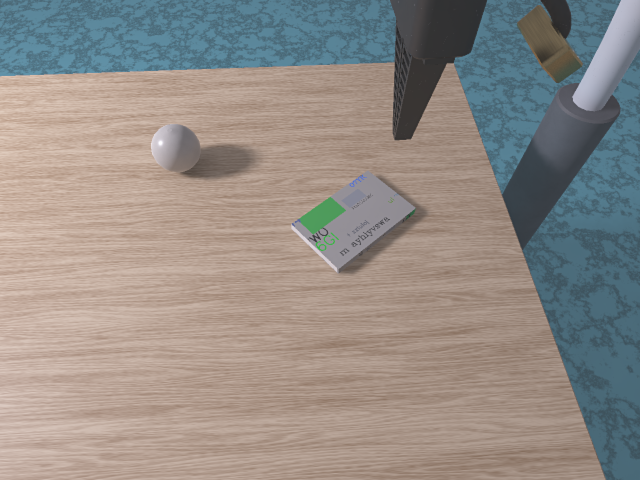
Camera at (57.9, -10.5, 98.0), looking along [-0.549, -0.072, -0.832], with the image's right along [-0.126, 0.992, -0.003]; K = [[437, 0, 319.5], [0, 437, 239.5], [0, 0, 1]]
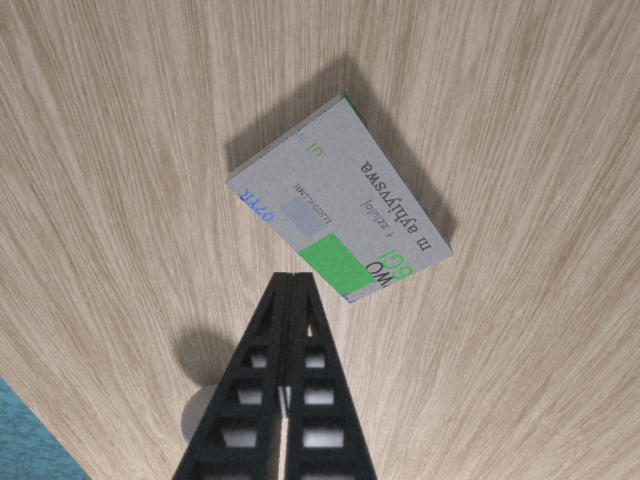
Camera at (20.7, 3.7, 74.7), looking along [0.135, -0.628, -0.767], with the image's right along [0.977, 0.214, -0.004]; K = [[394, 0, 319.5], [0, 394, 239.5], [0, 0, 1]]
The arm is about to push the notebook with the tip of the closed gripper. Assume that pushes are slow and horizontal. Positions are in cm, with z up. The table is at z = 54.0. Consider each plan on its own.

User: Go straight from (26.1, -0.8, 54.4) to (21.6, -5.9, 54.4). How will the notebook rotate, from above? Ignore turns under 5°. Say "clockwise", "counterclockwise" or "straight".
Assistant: counterclockwise

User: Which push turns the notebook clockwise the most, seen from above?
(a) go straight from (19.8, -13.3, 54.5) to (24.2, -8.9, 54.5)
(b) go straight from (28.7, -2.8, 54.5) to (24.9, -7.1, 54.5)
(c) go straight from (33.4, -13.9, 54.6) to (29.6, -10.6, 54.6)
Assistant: (a)

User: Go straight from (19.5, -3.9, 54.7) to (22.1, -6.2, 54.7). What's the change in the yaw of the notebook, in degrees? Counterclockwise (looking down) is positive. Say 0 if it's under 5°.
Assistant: 0

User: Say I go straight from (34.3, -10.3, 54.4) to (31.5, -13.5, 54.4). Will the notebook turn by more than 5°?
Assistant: Yes.

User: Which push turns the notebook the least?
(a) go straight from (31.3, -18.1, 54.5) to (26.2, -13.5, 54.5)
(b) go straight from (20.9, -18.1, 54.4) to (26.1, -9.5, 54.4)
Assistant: (b)

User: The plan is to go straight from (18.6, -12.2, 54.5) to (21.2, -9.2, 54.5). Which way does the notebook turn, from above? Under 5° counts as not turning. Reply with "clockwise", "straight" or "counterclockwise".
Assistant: clockwise

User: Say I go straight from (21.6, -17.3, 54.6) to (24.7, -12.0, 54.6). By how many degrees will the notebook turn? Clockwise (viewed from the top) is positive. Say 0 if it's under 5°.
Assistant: 0

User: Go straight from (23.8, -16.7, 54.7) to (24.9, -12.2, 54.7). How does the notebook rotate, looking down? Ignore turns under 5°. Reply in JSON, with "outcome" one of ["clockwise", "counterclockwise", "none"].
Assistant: {"outcome": "none"}

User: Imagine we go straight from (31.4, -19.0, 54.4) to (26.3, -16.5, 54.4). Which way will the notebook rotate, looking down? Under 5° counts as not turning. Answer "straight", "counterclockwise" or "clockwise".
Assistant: clockwise
